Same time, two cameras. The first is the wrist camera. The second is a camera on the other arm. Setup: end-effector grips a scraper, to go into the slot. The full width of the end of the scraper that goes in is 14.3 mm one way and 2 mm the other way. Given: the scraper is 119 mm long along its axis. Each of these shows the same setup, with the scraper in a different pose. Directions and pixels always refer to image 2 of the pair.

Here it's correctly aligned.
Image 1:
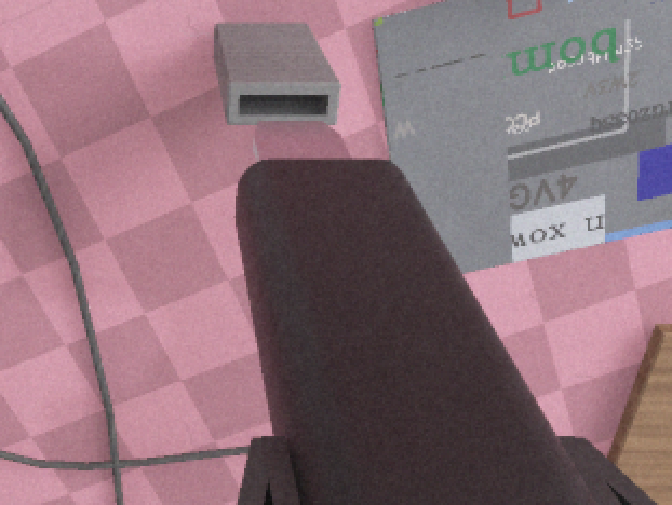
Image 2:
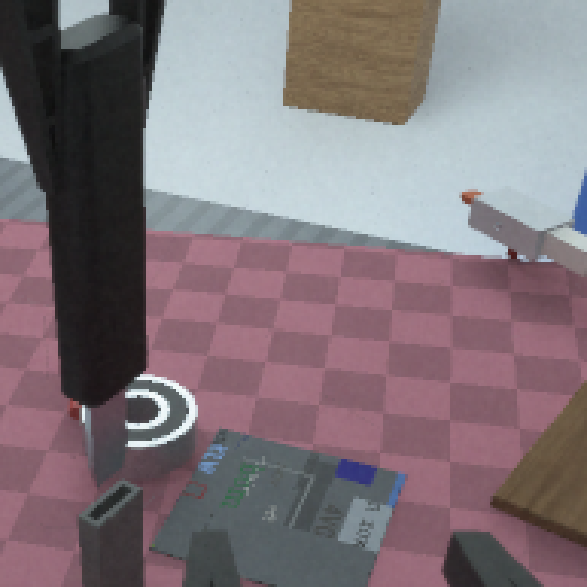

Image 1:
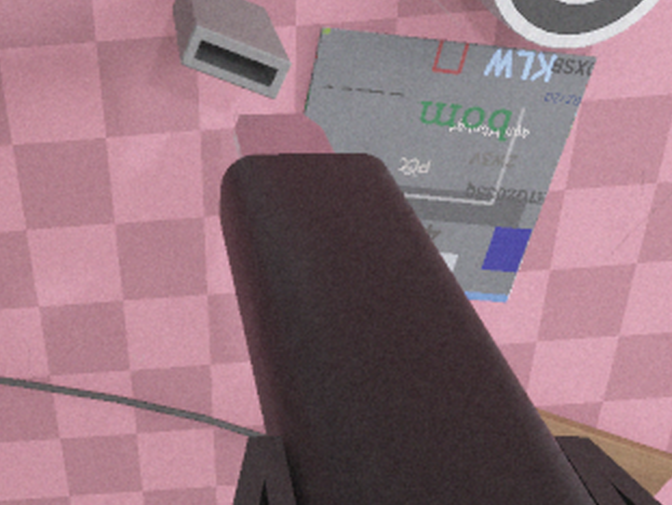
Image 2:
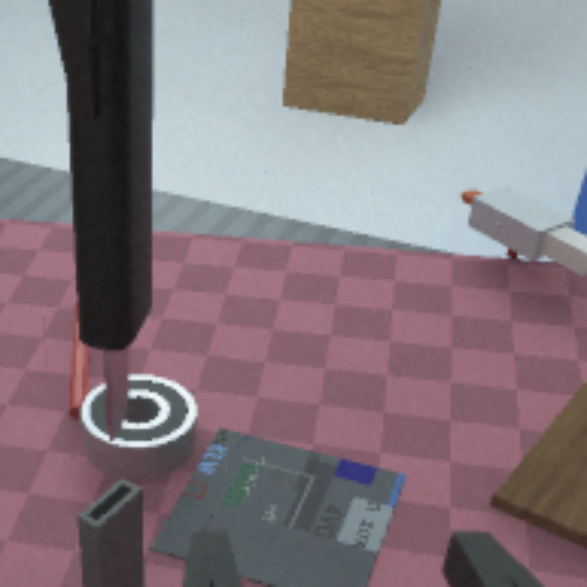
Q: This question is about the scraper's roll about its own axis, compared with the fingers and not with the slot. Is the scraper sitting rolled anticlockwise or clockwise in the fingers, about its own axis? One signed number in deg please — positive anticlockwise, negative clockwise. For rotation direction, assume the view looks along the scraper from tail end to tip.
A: 0.0
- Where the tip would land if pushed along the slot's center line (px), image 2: [120, 494]
